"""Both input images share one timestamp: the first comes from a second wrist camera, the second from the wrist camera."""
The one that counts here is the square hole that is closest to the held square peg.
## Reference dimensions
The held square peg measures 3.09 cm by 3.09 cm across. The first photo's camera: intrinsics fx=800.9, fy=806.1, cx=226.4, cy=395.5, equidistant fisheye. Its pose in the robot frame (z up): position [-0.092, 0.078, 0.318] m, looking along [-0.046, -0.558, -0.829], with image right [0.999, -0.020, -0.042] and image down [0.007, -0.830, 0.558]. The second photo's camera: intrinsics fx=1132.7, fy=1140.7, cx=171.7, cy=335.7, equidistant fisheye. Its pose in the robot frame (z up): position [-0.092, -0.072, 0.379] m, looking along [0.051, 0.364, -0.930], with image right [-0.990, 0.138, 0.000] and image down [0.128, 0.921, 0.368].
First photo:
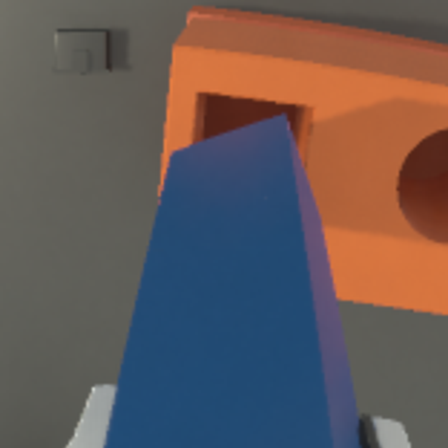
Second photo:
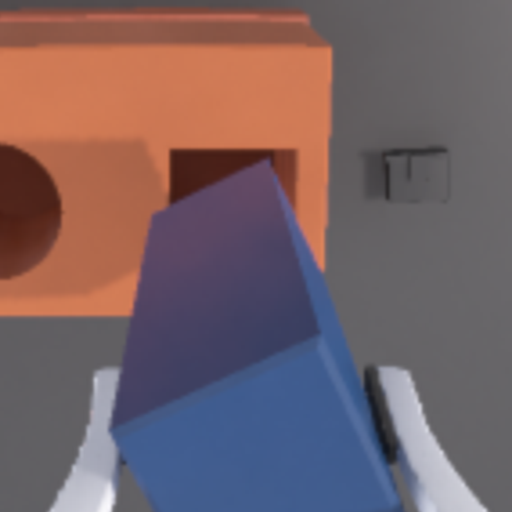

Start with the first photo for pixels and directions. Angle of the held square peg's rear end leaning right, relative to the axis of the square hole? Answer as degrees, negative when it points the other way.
+1
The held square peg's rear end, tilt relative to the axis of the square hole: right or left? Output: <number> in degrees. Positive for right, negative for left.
+1
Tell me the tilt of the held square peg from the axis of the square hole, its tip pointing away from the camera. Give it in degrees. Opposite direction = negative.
-3
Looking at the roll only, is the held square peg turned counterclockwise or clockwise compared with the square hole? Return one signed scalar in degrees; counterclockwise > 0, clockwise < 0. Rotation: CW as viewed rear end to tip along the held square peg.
+27
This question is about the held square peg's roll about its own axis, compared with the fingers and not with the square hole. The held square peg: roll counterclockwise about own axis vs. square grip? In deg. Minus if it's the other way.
+27
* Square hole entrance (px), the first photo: (248, 154)
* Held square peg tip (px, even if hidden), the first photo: (247, 183)
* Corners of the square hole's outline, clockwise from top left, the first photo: (198, 92), (314, 107), (296, 214), (186, 200)
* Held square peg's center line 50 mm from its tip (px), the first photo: (248, 272)
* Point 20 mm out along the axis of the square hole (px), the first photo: (247, 175)
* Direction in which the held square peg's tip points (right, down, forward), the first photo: [0.02, -0.60, 0.80]
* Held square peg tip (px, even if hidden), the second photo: (237, 241)
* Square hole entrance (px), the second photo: (231, 211)
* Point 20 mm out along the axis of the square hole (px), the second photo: (236, 232)
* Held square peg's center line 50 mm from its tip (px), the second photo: (244, 303)
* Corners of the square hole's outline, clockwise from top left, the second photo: (168, 149), (296, 149), (292, 271), (168, 271)
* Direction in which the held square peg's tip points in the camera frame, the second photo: [0.03, -0.32, 0.95]
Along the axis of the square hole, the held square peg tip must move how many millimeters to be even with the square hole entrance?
Hard to tell from this far: roughly 23 to 48 mm. A closer look would help.
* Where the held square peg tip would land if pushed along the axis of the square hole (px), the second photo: (231, 212)
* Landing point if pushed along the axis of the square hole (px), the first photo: (249, 153)
